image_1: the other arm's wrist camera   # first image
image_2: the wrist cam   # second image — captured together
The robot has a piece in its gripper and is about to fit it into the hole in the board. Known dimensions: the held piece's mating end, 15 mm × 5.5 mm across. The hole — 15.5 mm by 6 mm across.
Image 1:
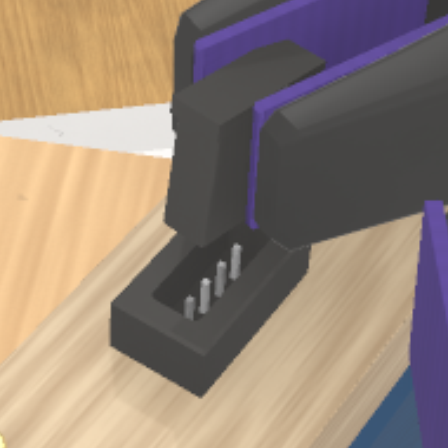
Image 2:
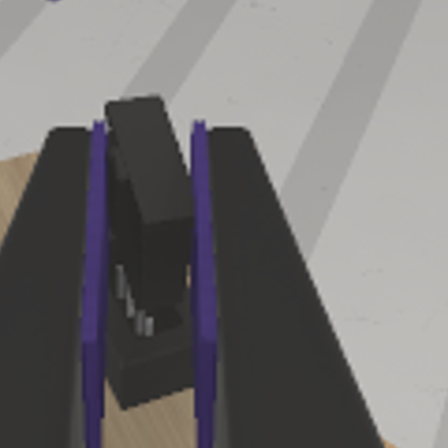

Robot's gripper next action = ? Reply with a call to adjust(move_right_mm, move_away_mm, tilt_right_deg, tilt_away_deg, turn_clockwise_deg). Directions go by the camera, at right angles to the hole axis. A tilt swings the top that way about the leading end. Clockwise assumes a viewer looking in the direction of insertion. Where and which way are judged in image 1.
adjust(-1.0, -1.9, -4, -8, -8)
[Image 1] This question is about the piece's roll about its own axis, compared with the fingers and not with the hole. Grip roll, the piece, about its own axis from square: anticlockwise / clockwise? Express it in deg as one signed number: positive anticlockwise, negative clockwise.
14
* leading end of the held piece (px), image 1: [228, 205]
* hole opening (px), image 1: [214, 263]
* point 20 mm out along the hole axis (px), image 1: [224, 127]
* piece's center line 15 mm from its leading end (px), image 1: [249, 88]
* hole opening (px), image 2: [134, 284]
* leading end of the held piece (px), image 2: [142, 253]
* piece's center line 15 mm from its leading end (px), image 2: [152, 163]
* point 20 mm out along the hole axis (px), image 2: [135, 151]
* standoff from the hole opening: 7.0 mm
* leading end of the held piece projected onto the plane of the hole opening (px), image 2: [142, 297]
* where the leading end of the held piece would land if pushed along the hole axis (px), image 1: [225, 250]
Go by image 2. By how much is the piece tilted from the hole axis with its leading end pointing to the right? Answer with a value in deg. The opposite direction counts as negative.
-3
